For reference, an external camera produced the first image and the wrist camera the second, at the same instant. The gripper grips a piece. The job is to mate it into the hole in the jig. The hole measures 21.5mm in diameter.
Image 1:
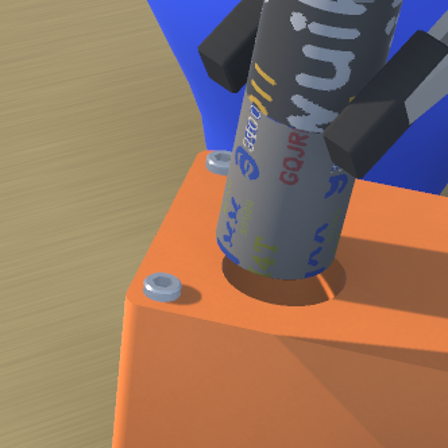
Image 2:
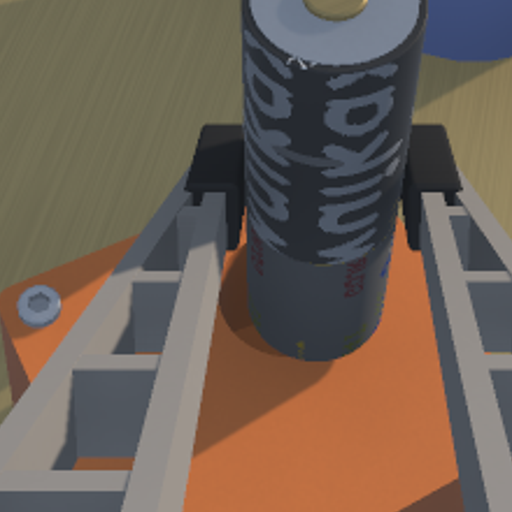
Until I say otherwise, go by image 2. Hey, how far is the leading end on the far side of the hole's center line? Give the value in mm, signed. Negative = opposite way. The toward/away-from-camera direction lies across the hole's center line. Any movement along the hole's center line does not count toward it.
-1.2
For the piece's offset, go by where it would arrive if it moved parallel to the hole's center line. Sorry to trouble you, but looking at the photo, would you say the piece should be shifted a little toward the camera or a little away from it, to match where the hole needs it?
away
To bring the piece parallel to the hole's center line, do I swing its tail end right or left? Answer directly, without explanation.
right
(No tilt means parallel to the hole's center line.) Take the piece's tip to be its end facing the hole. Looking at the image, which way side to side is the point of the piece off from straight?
Right
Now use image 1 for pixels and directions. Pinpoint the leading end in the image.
(275, 244)
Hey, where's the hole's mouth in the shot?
(284, 271)
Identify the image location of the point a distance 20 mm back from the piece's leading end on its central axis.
(298, 145)
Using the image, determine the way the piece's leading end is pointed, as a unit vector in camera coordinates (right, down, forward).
[-0.14, 0.72, 0.68]
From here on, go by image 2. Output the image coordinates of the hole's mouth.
(286, 292)
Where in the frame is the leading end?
(315, 299)
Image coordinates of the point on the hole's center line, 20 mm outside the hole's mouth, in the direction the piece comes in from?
(300, 226)
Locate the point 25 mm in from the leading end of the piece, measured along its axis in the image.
(321, 213)
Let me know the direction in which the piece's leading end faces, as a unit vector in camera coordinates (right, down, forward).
[-0.04, 0.65, 0.76]
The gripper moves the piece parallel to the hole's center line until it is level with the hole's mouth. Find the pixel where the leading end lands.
(313, 306)
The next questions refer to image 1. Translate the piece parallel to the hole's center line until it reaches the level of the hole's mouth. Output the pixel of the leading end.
(273, 256)
